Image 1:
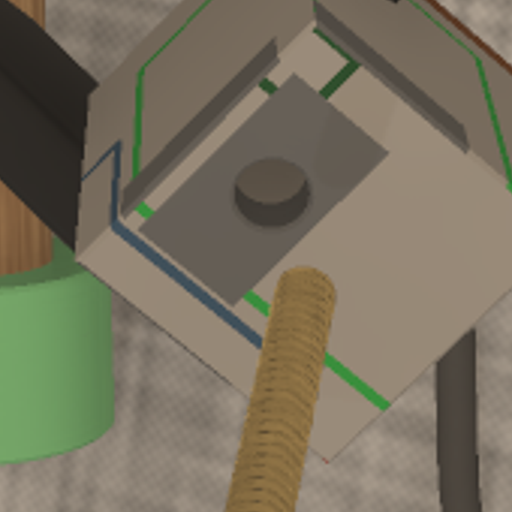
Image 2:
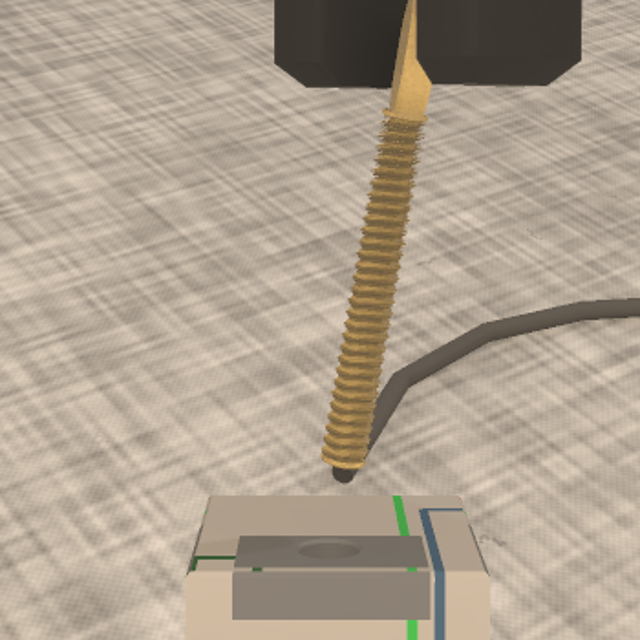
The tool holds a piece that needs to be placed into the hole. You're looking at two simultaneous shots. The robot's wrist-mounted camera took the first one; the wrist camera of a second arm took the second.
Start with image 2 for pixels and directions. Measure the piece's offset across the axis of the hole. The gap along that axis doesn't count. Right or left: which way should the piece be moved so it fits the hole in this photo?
left

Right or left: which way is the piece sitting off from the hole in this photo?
right

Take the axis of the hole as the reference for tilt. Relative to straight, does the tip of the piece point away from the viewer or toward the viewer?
away

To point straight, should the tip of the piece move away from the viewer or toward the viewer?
toward

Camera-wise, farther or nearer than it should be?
Farther

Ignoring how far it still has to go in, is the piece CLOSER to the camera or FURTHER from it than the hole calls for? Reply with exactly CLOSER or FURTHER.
FURTHER

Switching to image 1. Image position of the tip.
(306, 290)

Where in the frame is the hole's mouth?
(272, 195)

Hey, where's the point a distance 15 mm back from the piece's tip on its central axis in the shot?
(274, 439)

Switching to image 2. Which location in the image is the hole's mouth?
(328, 548)

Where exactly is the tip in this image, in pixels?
(342, 462)

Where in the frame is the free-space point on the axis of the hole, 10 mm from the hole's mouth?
(329, 426)

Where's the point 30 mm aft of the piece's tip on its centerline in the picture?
(405, 111)

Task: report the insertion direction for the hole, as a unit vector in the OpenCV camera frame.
[0.00, 1.00, 0.03]

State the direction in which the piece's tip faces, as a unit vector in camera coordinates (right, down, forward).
[-0.17, 0.98, 0.10]

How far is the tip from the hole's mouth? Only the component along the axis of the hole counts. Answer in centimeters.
0.6 cm

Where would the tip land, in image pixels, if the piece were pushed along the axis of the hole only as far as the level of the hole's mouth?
(342, 535)

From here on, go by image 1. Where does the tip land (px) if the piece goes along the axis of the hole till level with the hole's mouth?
(301, 242)
